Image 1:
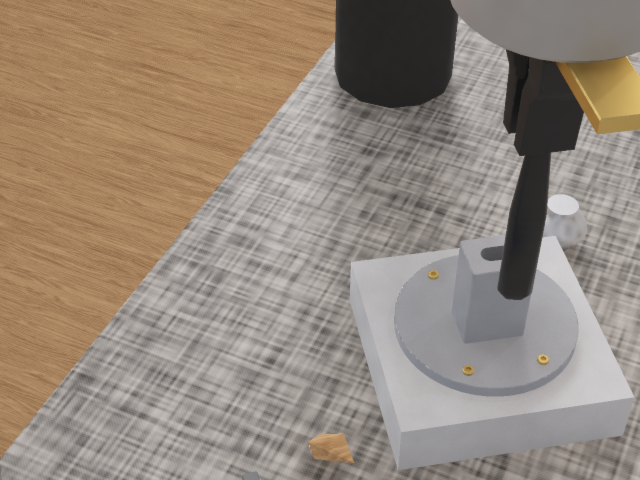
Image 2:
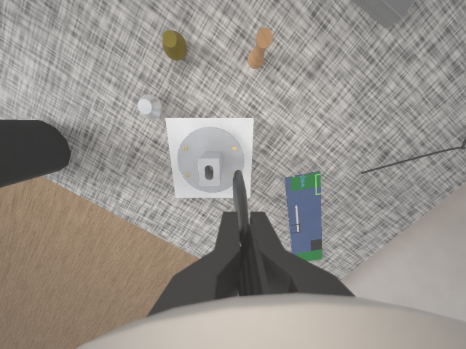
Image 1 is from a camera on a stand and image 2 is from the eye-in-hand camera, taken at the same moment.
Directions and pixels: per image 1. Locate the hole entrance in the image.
(498, 253)
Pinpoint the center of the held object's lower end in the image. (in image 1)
(513, 295)
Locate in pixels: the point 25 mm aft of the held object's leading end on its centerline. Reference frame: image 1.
(521, 252)
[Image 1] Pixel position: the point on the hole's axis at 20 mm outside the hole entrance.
(503, 219)
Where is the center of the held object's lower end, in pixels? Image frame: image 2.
(237, 175)
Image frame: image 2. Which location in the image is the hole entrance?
(209, 172)
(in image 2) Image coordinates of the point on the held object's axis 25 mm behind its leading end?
(238, 184)
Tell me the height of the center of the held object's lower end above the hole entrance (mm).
2.5
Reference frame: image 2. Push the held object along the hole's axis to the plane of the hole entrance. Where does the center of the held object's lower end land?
(237, 174)
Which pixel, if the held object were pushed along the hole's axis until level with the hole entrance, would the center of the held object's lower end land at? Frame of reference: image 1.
(512, 300)
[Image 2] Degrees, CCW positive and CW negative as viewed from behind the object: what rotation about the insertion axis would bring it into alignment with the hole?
16.3°
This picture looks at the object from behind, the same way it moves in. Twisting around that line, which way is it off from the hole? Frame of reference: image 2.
Clockwise.
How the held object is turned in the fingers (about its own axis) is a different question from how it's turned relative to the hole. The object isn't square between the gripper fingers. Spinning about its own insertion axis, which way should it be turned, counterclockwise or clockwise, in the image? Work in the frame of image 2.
counterclockwise
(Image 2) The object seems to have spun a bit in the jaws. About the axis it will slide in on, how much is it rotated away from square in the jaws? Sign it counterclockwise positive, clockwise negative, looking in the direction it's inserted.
-16.3°
